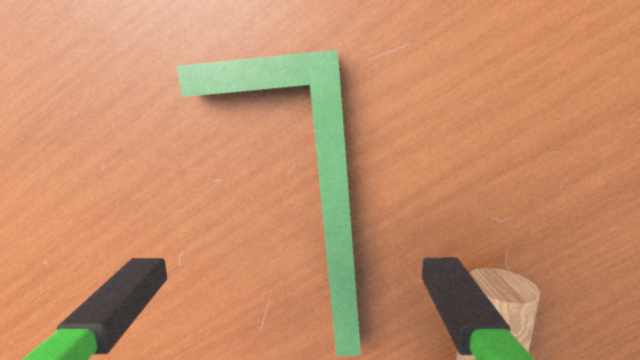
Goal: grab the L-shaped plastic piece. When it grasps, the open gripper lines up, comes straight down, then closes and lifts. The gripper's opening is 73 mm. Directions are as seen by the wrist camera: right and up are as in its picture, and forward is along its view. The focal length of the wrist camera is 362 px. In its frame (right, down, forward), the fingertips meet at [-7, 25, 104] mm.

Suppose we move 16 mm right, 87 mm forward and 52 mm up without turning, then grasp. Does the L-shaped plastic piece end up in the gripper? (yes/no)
yes

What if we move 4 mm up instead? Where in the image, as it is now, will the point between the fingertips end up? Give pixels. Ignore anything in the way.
[293, 254]

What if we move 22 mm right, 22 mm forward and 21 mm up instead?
[361, 192]
